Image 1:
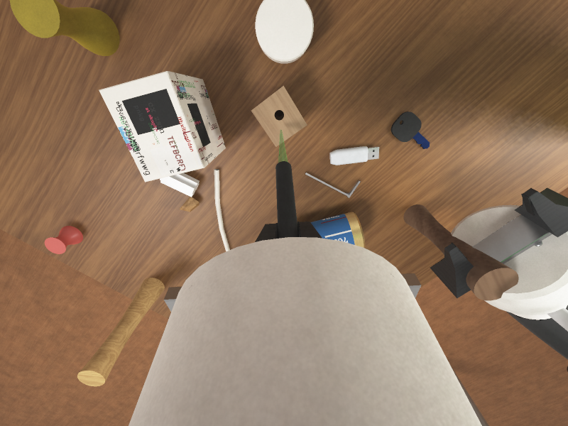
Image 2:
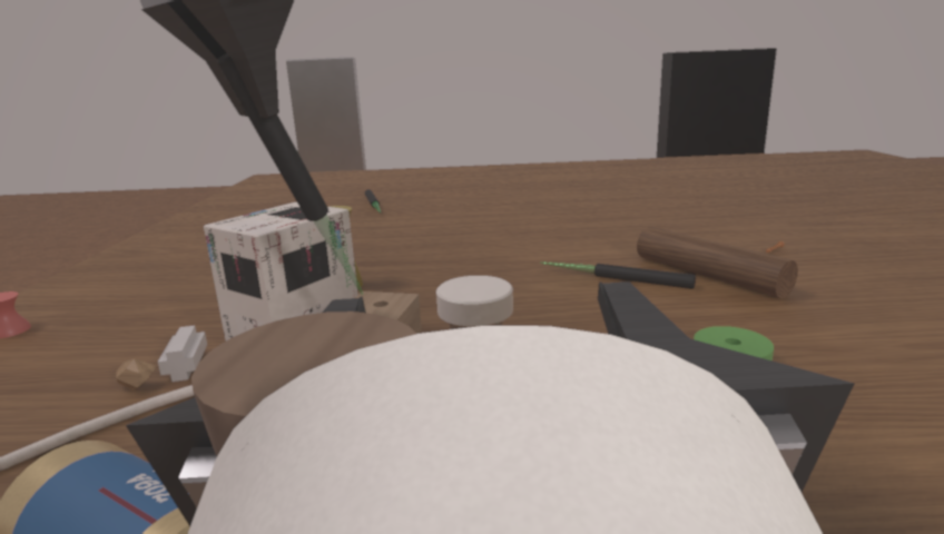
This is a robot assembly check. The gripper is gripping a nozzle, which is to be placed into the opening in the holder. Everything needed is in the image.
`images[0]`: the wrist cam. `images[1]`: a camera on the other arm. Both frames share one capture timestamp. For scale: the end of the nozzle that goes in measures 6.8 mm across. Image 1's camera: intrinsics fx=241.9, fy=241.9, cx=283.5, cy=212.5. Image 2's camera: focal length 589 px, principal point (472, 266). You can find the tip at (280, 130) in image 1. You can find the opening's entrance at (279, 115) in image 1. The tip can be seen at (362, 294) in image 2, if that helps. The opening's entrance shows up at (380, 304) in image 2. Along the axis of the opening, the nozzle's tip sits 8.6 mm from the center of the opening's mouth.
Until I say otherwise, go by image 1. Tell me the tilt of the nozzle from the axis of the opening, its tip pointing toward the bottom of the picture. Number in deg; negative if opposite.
-23

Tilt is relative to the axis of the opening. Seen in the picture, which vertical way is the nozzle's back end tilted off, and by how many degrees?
Down, 23°

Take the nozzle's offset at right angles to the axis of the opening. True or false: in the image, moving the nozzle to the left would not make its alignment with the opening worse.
True

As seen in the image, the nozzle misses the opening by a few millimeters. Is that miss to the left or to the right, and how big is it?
To the right, 1 mm

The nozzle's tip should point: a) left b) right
b

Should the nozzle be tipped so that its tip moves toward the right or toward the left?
Its tip should move toward the right.

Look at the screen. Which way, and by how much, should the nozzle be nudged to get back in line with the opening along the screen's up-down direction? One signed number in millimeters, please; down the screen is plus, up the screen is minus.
-10 mm

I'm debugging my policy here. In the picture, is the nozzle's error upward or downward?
Downward
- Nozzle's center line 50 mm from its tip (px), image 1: (283, 171)
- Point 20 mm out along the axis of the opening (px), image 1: (279, 117)
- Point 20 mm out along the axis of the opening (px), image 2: (377, 265)
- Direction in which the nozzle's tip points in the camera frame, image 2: [0.31, 0.76, 0.57]
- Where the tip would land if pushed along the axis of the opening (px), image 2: (364, 310)
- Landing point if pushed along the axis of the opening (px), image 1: (280, 129)
